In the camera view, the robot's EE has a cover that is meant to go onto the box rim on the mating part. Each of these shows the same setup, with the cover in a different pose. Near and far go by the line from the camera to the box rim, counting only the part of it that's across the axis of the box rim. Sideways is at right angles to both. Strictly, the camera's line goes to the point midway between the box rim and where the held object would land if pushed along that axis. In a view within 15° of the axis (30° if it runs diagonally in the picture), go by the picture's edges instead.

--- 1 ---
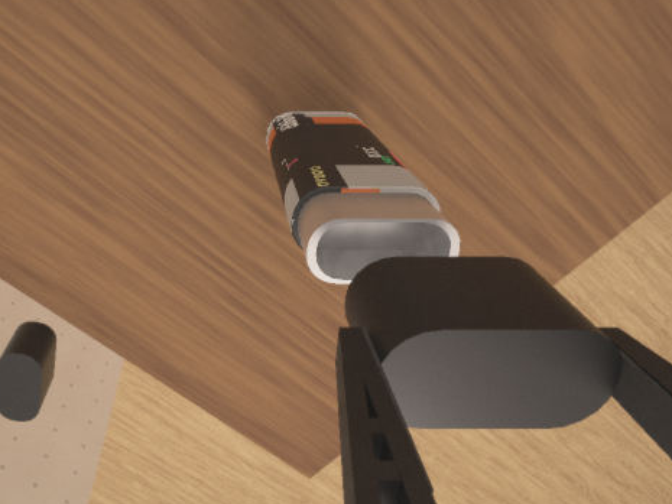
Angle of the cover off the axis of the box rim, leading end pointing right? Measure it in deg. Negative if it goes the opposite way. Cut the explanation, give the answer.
0
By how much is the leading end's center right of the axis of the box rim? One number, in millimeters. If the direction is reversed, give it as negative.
6

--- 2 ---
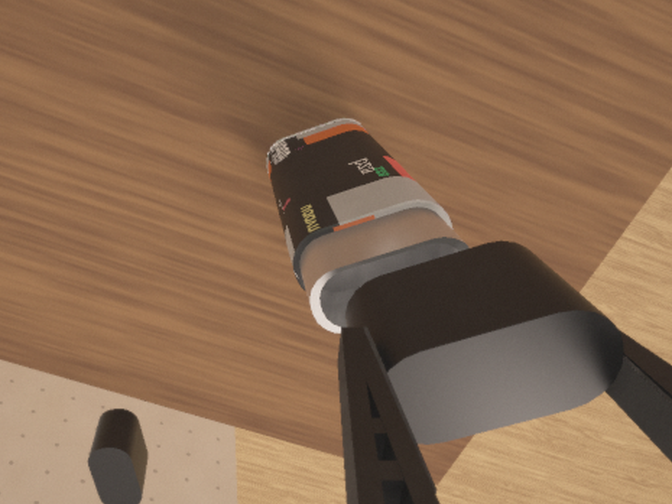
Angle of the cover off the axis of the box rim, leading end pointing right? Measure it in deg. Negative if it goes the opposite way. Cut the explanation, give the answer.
0
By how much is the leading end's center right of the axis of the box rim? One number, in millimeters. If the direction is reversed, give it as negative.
8

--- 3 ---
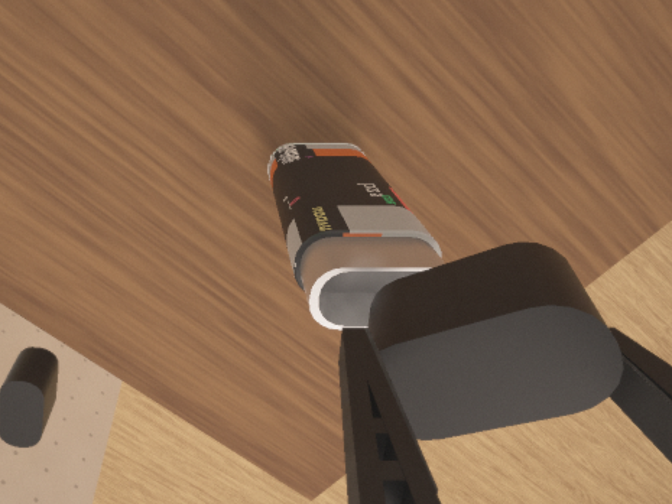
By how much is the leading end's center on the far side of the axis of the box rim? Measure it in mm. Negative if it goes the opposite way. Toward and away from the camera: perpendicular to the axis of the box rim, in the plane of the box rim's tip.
-3
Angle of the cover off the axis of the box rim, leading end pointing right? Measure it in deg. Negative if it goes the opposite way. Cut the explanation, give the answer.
13
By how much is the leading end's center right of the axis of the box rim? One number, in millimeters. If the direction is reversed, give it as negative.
17

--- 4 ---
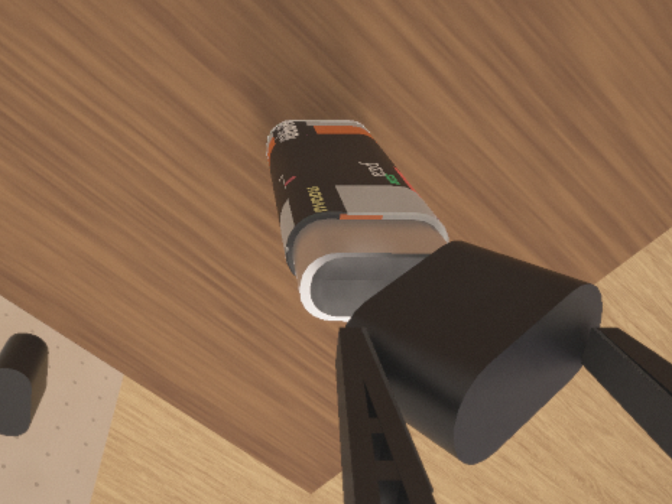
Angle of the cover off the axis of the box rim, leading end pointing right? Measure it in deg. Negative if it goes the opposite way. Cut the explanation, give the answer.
-31
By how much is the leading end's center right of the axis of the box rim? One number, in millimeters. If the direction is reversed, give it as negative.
3

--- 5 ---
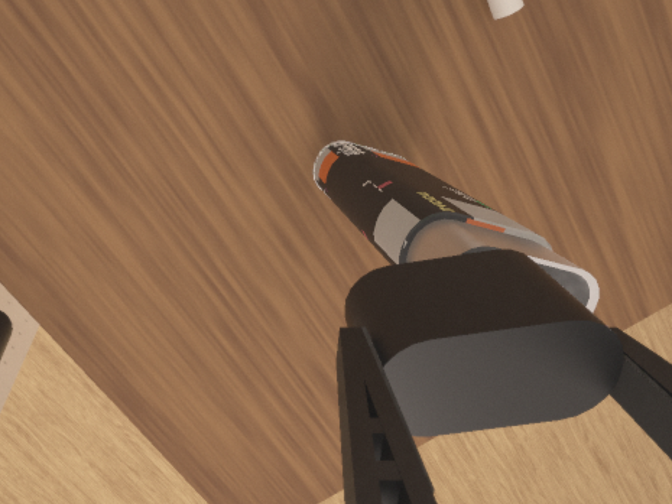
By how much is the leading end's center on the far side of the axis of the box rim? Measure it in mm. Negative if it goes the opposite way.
-18
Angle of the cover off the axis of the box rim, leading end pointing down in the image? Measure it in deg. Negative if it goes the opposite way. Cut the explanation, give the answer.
-6

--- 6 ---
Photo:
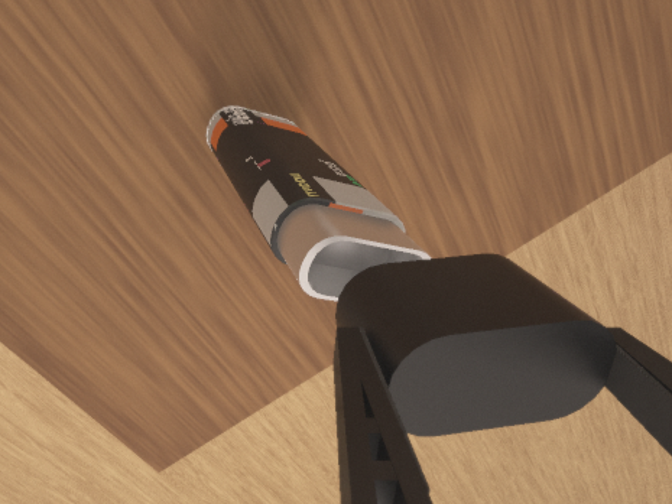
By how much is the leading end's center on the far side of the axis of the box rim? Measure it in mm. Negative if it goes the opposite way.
-5
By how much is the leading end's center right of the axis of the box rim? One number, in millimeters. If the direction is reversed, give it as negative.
7

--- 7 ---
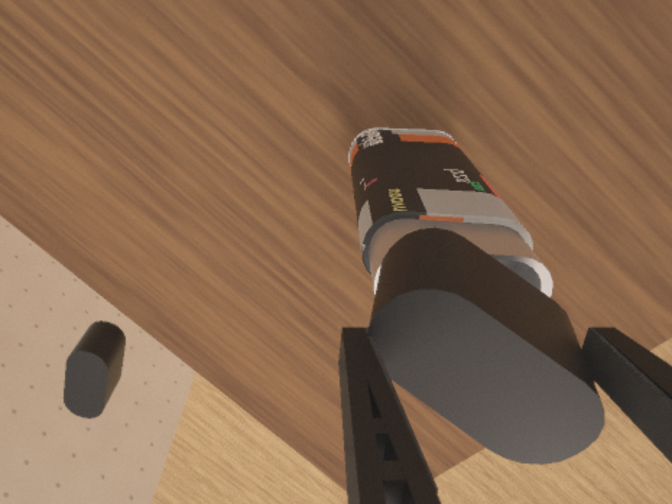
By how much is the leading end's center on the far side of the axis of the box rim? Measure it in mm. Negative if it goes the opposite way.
-2
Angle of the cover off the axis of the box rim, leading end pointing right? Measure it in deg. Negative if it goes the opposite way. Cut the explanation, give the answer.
9
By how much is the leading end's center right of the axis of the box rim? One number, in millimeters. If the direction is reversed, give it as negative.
1

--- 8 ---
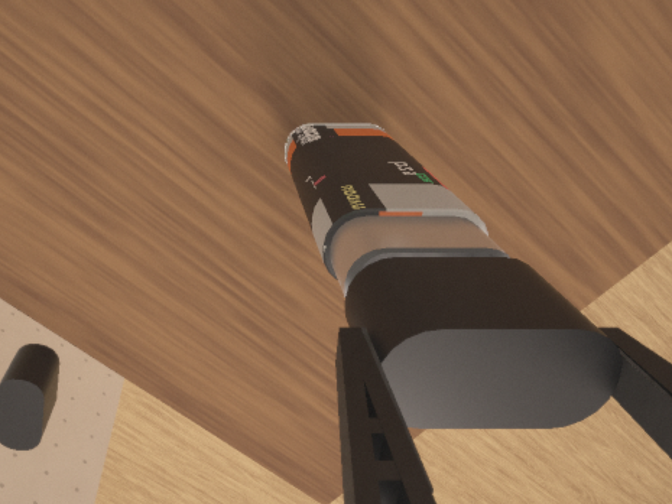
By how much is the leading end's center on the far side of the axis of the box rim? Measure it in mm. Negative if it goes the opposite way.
0
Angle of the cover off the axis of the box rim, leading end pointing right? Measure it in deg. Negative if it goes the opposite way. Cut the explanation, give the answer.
0
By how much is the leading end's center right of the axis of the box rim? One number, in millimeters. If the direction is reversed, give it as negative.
0
